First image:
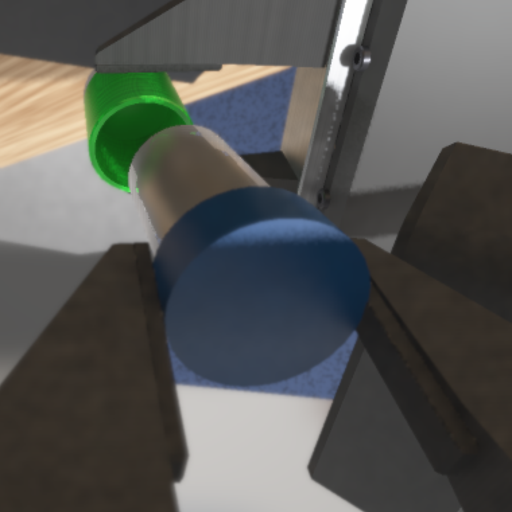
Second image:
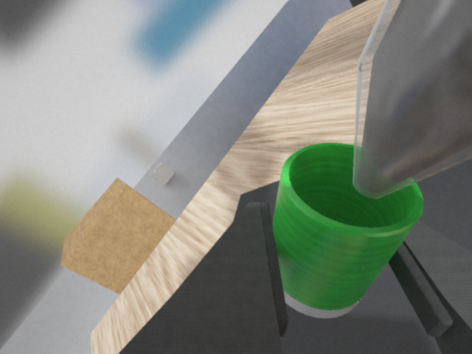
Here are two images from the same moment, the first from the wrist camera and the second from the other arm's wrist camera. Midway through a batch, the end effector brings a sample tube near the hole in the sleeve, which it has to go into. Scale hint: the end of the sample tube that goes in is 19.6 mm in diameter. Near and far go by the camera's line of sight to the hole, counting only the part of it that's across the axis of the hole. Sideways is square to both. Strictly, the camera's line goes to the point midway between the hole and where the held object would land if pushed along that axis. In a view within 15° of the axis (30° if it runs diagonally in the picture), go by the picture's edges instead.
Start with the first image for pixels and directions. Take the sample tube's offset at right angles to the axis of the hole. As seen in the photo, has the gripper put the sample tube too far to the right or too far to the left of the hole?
It has put it too far to the right.

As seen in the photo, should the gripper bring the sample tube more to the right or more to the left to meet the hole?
It should bring it more to the left.

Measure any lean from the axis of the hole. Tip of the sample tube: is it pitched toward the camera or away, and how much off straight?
Away, 7°

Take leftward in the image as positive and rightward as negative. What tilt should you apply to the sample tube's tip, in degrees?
-5°

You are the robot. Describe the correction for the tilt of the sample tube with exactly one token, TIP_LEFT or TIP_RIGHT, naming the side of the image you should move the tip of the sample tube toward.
TIP_RIGHT
